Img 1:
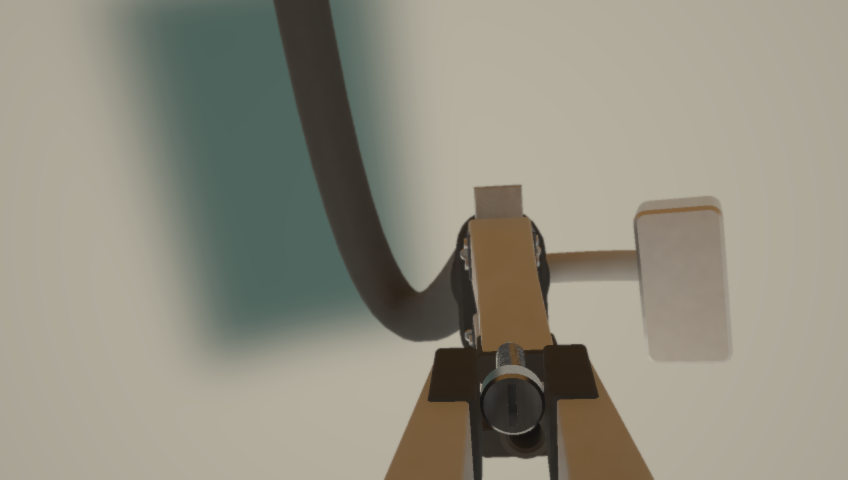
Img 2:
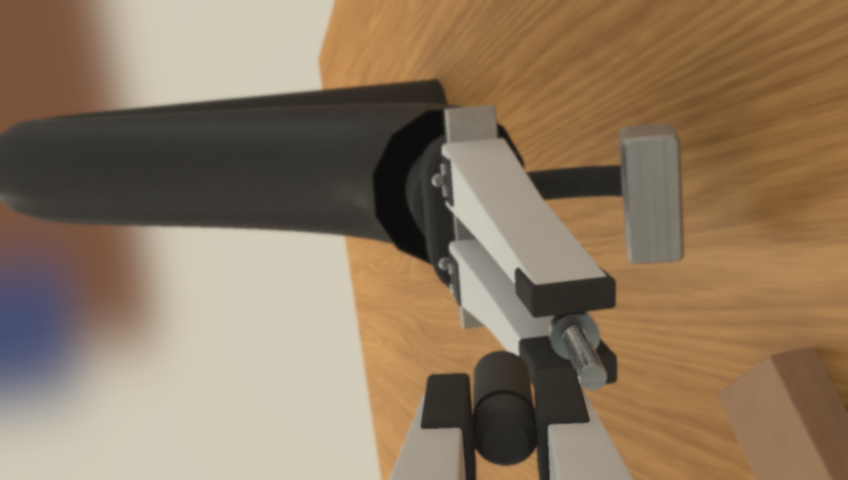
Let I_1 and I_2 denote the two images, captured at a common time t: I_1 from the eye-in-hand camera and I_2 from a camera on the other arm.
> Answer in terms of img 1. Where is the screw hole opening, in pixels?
(525, 434)

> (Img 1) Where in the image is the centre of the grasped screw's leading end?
(510, 355)

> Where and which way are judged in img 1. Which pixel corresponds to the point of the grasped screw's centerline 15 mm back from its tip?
(511, 381)

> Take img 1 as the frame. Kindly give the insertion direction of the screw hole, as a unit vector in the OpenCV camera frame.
[0.07, -0.13, 0.99]

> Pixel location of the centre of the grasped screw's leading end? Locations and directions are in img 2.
(592, 378)

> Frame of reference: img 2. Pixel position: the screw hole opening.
(501, 376)

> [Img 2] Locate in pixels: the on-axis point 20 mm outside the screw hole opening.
(498, 334)

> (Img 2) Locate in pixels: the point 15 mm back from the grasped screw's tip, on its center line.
(580, 348)

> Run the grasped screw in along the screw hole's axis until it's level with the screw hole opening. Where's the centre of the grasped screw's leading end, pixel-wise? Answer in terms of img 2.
(594, 383)

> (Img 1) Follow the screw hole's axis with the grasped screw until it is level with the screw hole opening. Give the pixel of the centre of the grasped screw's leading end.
(509, 351)

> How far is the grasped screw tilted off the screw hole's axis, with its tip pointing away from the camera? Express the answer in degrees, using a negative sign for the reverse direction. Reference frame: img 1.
-2

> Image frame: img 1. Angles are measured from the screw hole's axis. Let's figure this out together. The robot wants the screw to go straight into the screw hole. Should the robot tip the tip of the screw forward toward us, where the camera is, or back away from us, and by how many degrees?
Back away from us, 2 degrees.

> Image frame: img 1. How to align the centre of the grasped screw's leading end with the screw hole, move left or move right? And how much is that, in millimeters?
0.6 mm right

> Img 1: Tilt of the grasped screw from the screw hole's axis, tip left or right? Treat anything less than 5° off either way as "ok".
ok

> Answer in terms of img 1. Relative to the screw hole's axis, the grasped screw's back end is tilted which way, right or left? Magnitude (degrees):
2° left

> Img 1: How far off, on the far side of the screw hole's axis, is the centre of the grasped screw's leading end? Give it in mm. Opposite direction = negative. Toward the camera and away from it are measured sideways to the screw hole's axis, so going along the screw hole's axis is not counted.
-18.6

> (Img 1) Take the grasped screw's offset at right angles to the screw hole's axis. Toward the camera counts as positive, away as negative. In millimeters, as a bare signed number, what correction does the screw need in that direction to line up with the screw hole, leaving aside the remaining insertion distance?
-18.6
